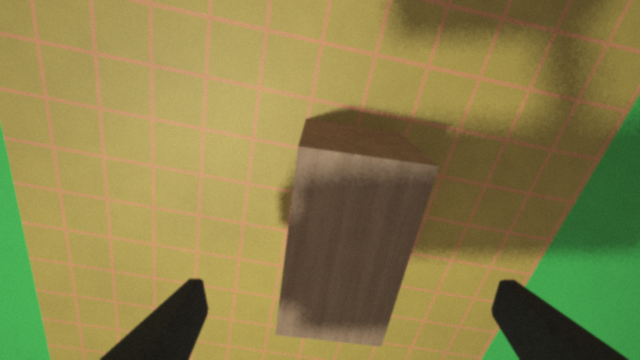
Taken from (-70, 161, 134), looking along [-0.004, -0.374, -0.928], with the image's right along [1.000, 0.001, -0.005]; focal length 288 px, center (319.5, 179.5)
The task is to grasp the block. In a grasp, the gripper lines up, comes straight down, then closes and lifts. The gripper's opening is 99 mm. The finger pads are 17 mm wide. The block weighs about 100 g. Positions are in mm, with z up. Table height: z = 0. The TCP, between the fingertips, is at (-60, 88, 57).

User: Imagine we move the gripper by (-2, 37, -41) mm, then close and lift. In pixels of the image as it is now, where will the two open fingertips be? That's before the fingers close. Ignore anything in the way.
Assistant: (225, 155) and (457, 156)

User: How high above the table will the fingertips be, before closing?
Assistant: 16 mm

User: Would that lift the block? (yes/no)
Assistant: yes

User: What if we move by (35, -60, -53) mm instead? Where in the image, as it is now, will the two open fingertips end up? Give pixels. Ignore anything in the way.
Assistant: (312, 307) and (480, 307)

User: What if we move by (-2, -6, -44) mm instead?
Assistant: (236, 237) and (437, 237)
